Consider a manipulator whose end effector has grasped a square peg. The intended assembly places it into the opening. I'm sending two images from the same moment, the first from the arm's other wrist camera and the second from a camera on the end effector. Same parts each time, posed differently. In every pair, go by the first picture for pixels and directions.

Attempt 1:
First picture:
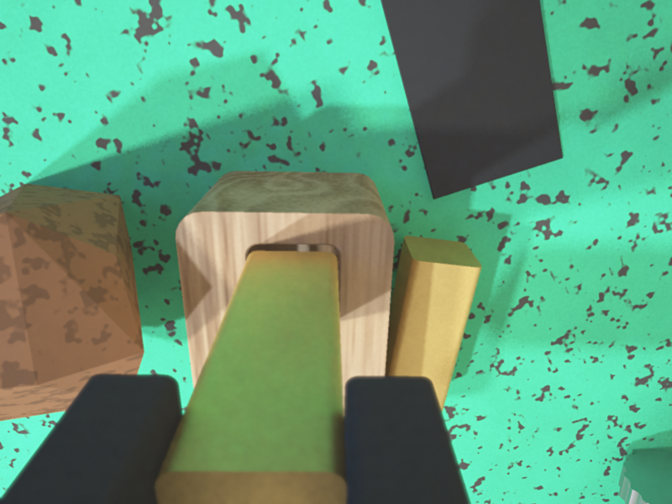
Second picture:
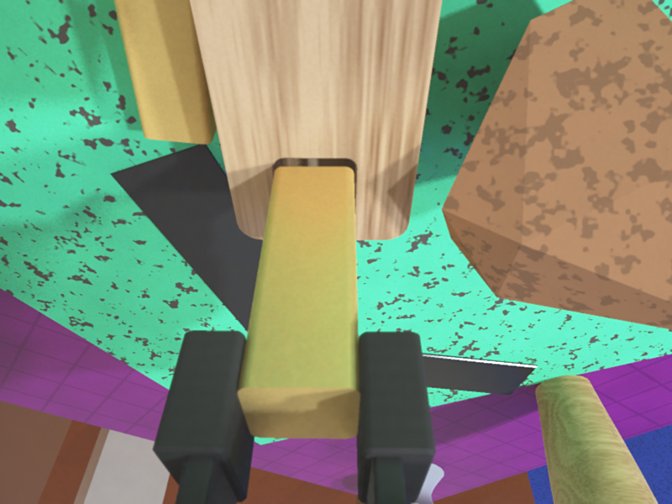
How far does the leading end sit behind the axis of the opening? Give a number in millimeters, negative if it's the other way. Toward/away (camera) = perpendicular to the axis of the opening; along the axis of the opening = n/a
0.0
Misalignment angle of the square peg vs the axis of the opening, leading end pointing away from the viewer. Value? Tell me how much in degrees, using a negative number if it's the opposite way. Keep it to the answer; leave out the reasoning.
0
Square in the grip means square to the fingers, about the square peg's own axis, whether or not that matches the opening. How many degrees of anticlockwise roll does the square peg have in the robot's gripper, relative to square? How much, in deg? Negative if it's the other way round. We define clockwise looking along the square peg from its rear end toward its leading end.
0
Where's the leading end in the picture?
(293, 291)
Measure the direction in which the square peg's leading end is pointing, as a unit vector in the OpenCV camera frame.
[-0.01, -0.38, 0.92]

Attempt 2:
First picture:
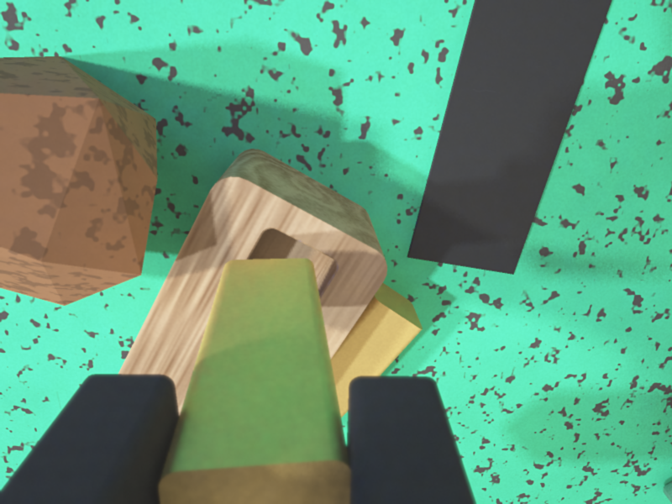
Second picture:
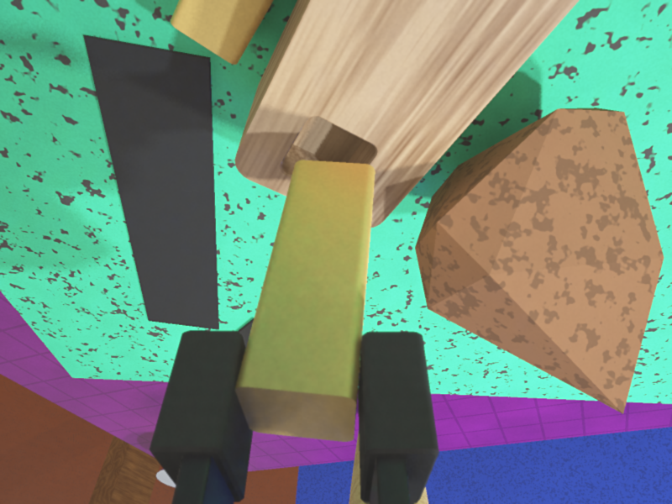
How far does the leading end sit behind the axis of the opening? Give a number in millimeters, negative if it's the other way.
-0.3
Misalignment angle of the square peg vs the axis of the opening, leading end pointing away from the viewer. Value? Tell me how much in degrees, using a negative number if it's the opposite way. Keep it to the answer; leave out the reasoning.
2
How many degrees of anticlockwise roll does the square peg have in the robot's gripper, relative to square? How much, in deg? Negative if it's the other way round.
0
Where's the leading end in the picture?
(270, 299)
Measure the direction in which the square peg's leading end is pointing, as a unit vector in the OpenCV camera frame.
[-0.11, -0.34, 0.93]
